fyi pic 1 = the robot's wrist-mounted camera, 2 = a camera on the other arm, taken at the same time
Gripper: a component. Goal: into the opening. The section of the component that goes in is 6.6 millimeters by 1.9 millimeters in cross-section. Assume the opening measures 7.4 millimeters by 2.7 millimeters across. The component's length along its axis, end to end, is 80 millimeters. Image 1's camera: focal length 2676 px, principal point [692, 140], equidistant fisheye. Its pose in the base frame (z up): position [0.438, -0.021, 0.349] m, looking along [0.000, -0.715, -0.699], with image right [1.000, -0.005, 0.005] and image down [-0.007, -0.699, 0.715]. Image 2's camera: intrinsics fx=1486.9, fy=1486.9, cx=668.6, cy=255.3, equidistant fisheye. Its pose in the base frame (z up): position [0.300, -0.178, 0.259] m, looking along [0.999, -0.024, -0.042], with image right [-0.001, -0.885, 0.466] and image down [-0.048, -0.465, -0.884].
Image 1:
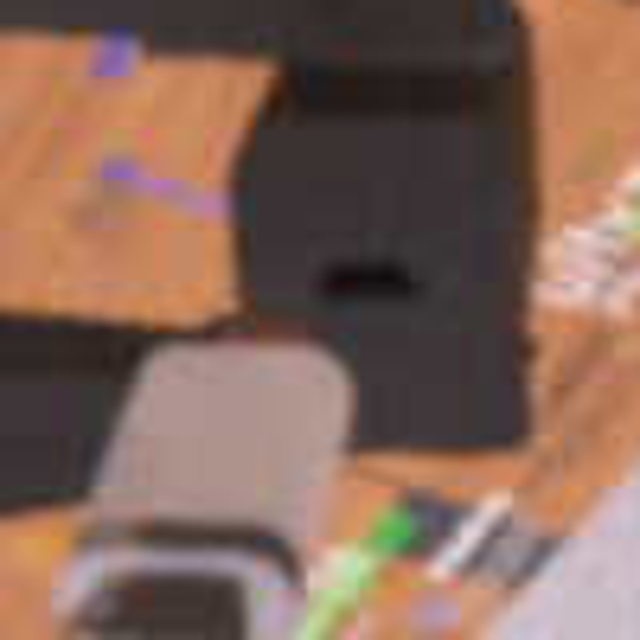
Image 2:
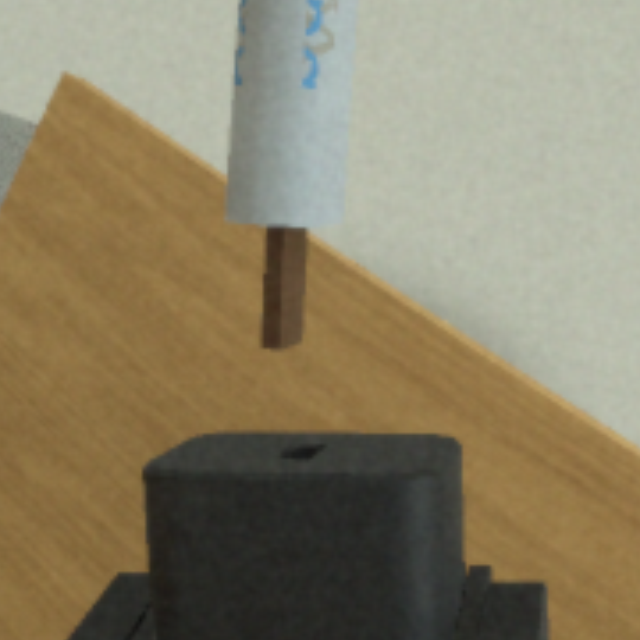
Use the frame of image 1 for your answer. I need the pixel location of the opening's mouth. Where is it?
[368, 281]
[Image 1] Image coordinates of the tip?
[266, 331]
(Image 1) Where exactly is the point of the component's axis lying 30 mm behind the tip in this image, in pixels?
[191, 559]
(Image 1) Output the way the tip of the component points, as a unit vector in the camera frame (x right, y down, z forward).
[0.00, -0.37, 0.93]
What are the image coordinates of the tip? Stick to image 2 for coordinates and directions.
[280, 345]
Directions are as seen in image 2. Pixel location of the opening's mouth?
[301, 451]
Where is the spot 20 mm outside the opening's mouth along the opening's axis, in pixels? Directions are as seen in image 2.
[295, 202]
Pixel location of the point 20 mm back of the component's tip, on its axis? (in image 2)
[294, 81]
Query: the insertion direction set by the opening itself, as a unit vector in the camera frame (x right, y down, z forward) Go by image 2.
[0.00, 1.00, 0.04]
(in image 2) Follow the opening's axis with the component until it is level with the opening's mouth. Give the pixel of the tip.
[283, 464]
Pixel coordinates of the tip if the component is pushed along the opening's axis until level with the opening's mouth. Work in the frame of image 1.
[284, 282]
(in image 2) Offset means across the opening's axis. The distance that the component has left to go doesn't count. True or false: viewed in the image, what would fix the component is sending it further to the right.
True
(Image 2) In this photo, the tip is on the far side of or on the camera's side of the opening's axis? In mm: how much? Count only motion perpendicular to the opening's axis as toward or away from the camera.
Camera's side, 6 mm
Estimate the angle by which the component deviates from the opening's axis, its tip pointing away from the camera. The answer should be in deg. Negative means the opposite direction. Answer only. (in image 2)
+2
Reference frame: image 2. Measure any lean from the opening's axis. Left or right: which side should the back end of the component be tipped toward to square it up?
Left
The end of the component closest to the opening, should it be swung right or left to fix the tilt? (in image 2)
It should be swung right.
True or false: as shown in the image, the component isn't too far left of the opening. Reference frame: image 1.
False
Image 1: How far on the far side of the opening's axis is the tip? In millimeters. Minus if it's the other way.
+2
